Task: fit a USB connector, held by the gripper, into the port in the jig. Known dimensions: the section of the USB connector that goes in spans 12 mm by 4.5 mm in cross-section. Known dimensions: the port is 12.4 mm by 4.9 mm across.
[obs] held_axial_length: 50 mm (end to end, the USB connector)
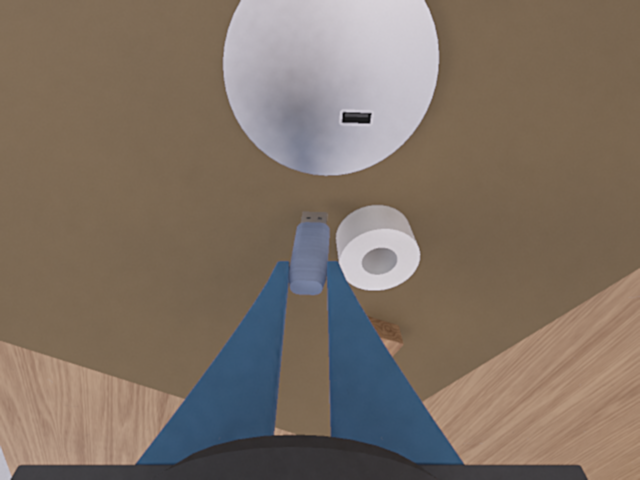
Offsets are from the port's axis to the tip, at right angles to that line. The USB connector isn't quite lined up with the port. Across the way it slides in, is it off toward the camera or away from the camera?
away

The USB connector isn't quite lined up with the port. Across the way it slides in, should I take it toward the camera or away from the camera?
toward

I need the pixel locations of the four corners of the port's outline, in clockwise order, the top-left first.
(342, 111), (372, 112), (370, 124), (341, 123)

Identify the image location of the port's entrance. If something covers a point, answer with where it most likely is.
(356, 117)

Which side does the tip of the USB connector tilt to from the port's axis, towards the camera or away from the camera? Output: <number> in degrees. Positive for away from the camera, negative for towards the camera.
+2

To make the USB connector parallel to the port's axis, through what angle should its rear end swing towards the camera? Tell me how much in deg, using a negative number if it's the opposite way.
-2

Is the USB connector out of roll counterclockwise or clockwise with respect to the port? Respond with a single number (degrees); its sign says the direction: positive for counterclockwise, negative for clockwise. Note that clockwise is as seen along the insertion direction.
+3

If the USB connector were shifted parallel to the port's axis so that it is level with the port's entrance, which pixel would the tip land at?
(314, 212)

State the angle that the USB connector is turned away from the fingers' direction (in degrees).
3

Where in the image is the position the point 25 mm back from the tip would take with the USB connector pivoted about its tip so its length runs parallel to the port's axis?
(317, 247)

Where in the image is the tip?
(315, 215)

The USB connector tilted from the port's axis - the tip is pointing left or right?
Right

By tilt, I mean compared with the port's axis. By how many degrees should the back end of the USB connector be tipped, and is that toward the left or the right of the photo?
6°, toward the right.

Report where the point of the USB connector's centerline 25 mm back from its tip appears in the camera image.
(311, 246)

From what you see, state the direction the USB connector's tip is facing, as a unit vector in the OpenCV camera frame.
[0.06, -0.60, 0.80]
